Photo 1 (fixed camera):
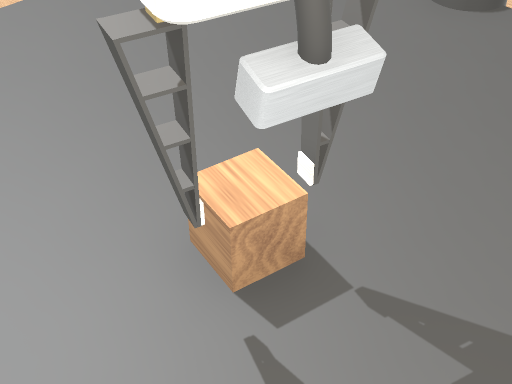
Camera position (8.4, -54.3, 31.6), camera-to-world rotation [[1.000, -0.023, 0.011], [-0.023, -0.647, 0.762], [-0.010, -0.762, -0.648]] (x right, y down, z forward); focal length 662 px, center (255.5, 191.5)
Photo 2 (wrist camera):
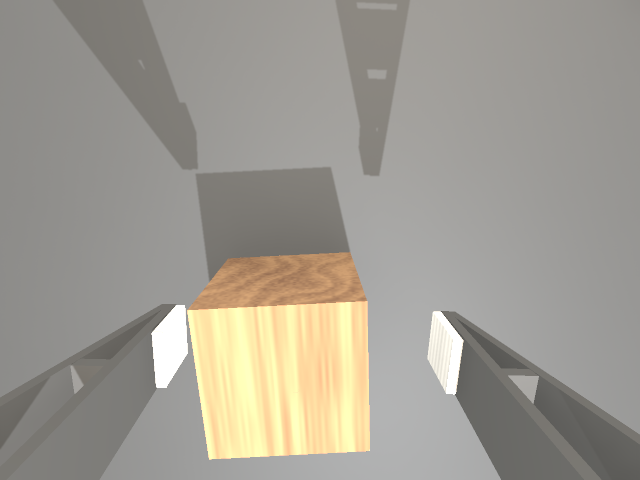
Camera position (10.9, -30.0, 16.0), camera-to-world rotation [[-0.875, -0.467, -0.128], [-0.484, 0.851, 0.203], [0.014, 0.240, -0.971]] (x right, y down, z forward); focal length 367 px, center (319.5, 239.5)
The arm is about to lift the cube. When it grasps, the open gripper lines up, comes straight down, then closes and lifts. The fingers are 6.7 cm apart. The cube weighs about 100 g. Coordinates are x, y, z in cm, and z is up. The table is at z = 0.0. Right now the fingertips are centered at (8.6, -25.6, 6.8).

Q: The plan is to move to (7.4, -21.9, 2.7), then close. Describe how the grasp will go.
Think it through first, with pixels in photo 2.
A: Open fingertips: (210, 368) and (374, 372)
Their height above the table: 2.7 cm
Way in: clear.
The fingers overlap it by 2.8 cm from their tips.
Width at the pads: 5.6 cm
Once gripped, the pads press on it about 5° from head-on.
Weight: about 100 g
Center of mass: (289, 341), 1.3 cm horizontally from the middle of where it's gripped
The pads can hold that.
Answer: It's held firmly, and lifts cleanly.

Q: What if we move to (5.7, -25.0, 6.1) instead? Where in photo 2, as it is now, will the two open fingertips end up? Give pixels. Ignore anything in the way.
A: (275, 377) and (492, 382)

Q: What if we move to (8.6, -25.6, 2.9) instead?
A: (221, 280) and (398, 285)

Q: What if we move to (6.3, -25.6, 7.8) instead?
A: (258, 389) and (518, 394)

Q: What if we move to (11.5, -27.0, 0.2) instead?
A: (190, 202) and (345, 207)

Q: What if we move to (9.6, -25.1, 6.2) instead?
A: (156, 320) and (386, 326)

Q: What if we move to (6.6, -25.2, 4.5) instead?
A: (258, 332) and (450, 337)
